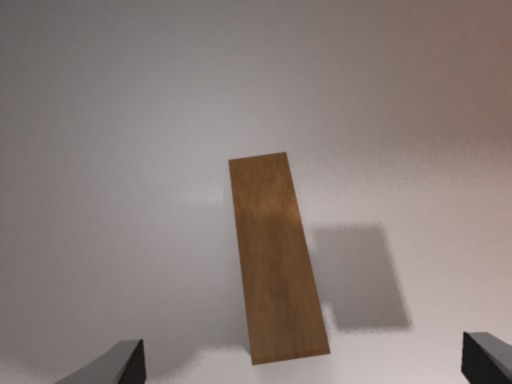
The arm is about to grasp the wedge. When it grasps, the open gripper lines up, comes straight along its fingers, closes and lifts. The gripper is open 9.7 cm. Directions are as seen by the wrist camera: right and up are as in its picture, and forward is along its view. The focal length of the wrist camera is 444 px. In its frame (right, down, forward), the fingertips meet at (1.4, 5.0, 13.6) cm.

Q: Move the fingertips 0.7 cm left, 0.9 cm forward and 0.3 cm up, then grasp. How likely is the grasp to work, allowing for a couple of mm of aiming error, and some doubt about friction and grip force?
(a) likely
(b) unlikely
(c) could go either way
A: b

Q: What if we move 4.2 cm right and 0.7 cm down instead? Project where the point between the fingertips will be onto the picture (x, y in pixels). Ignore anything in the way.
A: (439, 377)

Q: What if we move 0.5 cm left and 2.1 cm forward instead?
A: (280, 333)

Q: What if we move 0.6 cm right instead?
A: (323, 355)

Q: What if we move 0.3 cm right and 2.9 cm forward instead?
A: (302, 326)
